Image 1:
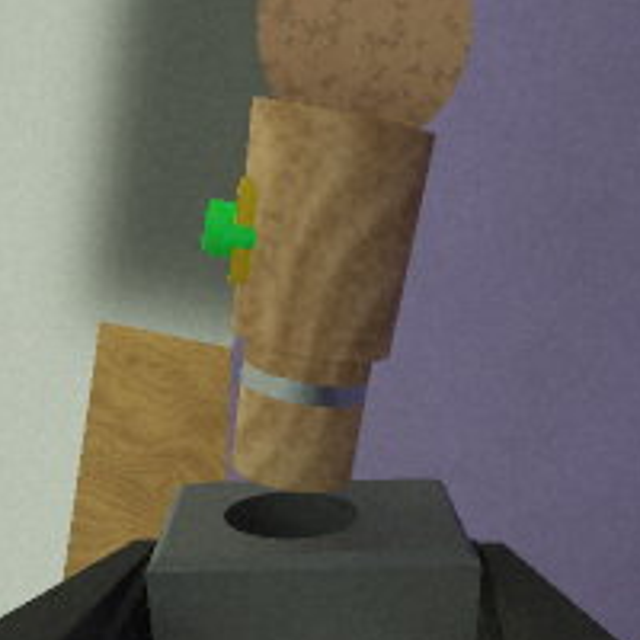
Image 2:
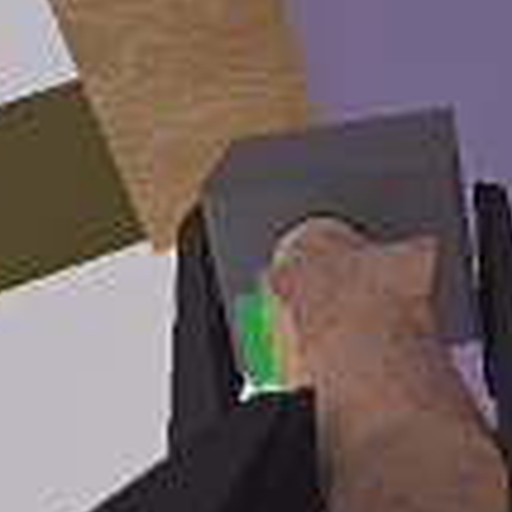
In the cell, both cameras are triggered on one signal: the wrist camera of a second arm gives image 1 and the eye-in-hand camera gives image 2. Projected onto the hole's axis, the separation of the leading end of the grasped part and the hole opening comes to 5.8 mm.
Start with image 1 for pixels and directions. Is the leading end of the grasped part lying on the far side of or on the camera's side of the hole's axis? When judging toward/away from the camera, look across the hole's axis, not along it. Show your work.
Image 1: tip at (291, 472), hole at (292, 513)
Image 2: tip at (322, 269), hole at (327, 271)
Let g be the gap along the axis, d the offset away from image 1's camera, and s the offset to the right in image 1
s ≈ 0.1 mm
In image 1 it looks 6.1 mm out along the axis: 0.94 g + 0.35 d = 6.1
In image 2 it looks -0.2 mm out along the axis: 0.27 g - 0.88 d - 0.39 s = -0.2
Solving: g = 5.8 mm, d = 2.0 mm
Answer: Far side
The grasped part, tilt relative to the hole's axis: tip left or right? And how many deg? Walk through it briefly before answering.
Tip at (291, 472)
50 mm back along its center line: (348, 96)
If it were straight, that would be at (279, 90)
The difference has a component of 68.9 px right
At about 7.93 px/mm, that's 68.9 / 7.93 = 8.7 mm
Its back end leans asin(8.7 / 50) = 10° that way, so its tip points left
Answer: Left, 10°
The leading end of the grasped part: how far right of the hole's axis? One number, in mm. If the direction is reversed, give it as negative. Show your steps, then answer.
Tip at (291, 472), hole at (292, 513)
Gap along the axis ≈ 5.8 mm
Pushed straight in, it lands at (292, 508)
Its miss has a component of 0.4 px right
Scale that way ≈ 6.57 px/mm
Offset = 0.4 / 6.57 = 0.1 mm
Answer: 0.1
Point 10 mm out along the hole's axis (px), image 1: (290, 449)
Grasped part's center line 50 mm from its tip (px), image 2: (361, 360)
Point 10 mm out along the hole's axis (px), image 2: (323, 287)
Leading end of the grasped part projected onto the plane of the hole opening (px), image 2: (325, 260)
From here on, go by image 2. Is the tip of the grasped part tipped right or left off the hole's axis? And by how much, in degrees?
Left, 9°
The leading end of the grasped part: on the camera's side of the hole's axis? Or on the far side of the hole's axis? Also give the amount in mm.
Camera's side, 1.9 mm
